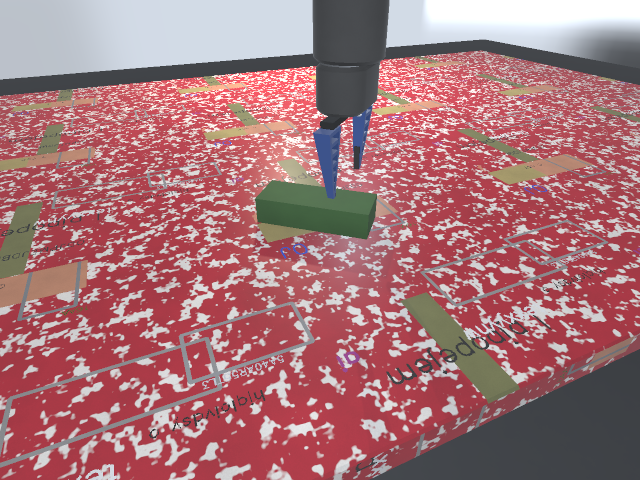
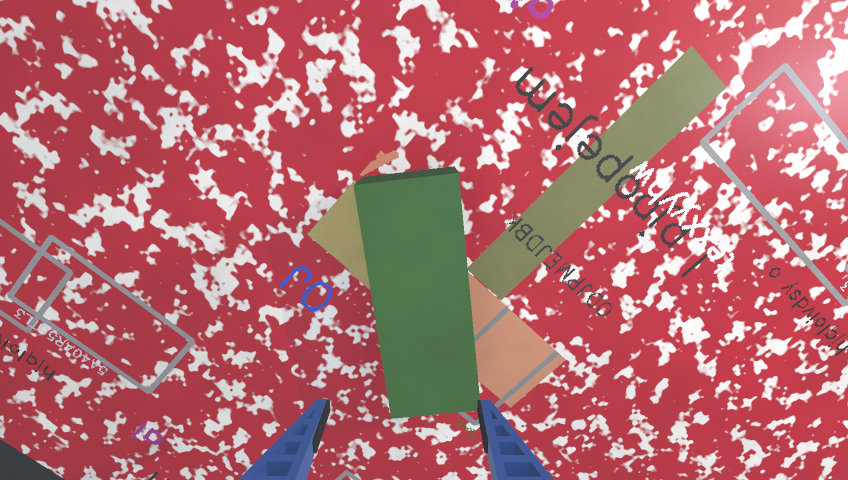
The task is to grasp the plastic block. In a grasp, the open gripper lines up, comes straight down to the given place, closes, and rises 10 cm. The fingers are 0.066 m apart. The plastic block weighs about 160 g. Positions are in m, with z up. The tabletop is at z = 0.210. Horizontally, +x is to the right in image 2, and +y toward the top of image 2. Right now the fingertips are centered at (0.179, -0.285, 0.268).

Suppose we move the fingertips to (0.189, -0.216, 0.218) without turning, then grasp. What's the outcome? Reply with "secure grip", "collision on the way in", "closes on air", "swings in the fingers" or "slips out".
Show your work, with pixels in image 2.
Open fingertips: (362, 229) and (489, 229)
Their height above the table: 0.008 m
Way in: clear.
The fingers overlap it by 0.022 m from their tips.
Width at the pads: 0.047 m
Once gripped, the pads press on it head-on.
Weight: about 160 g
Center of mass: (422, 294), 0.033 m horizontally from the middle of where it's gripped
The pads can hold that.
Answer: secure grip

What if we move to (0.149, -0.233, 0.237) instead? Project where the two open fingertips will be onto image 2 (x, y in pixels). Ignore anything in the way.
(276, 272) and (412, 272)

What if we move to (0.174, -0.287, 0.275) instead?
(315, 420) and (467, 420)

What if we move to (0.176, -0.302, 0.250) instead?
(334, 412) and (466, 412)

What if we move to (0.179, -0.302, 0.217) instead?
(351, 373) and (466, 373)

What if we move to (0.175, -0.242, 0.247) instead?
(324, 297) and (465, 297)

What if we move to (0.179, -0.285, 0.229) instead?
(346, 358) and (468, 358)

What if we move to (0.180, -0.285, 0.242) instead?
(343, 372) and (473, 372)
